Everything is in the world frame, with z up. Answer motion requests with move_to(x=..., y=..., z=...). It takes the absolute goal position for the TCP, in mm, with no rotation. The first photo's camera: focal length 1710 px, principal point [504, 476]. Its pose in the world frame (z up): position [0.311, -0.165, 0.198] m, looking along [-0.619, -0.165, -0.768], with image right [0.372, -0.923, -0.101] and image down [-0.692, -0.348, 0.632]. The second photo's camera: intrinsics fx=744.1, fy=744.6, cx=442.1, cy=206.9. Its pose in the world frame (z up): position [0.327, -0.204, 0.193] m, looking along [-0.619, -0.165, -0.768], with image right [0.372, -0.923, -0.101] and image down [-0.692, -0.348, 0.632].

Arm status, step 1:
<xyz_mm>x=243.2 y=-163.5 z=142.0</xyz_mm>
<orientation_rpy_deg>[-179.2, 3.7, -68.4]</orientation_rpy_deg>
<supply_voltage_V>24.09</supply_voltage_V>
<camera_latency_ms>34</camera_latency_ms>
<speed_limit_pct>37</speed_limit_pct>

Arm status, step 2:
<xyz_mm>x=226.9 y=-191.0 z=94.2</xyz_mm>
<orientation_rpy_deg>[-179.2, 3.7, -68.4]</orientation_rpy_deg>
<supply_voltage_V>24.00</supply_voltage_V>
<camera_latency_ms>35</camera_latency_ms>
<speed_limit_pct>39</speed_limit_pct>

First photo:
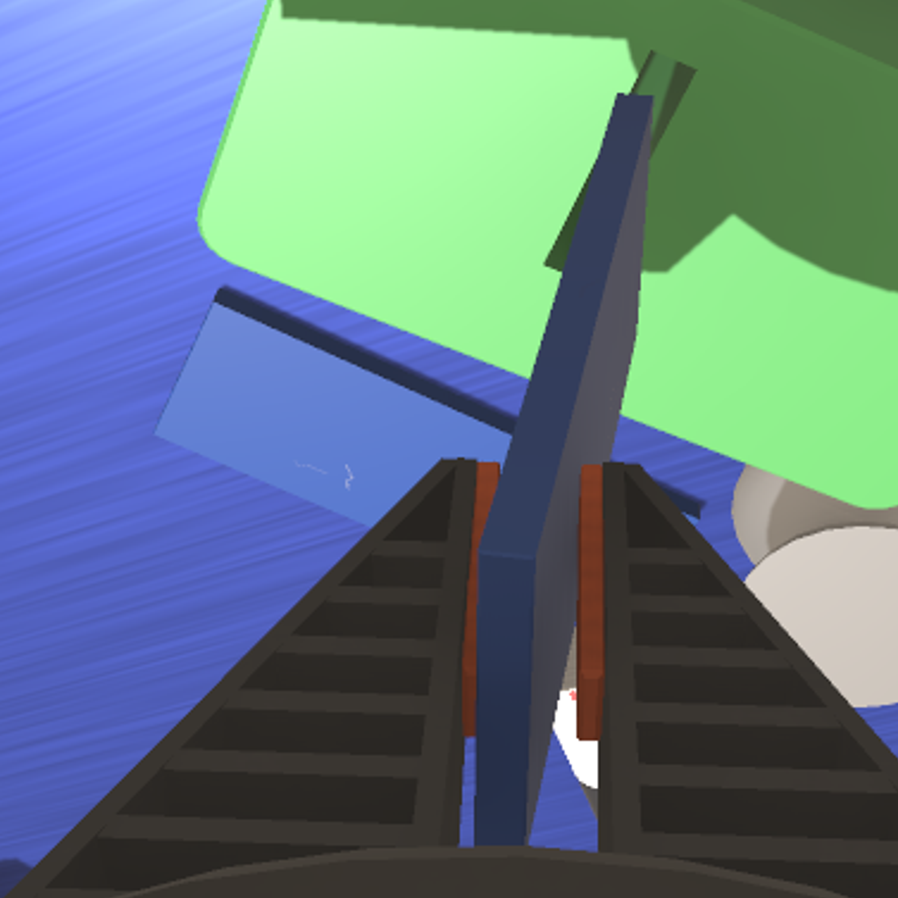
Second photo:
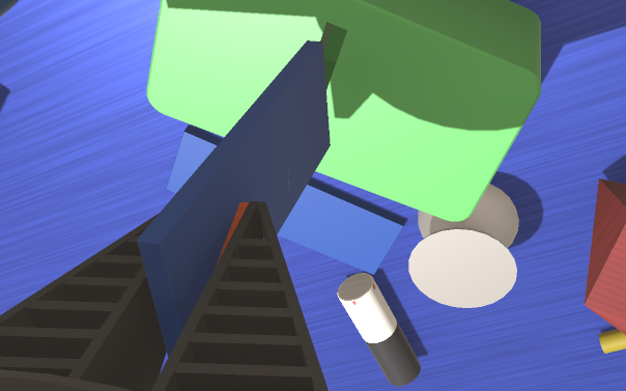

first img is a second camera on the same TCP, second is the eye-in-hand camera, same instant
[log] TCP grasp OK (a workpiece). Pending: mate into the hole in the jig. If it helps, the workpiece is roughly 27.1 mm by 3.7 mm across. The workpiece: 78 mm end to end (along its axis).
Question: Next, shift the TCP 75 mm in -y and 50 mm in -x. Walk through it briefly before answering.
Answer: Now at x=226.9 y=-191.0 z=94.2
Move by x=-50.0 y=-75.0 z=0.0
x: 226.9 - 50.0 = 176.9
y: -191.0 - 75.0 = -266.0
z: 94.2 + 0.0 = 94.2
Answer: move_to(x=176.9, y=-266.0, z=94.2)
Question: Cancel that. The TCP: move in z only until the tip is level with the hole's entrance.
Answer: move_to(x=226.9, y=-191.0, z=85.8)
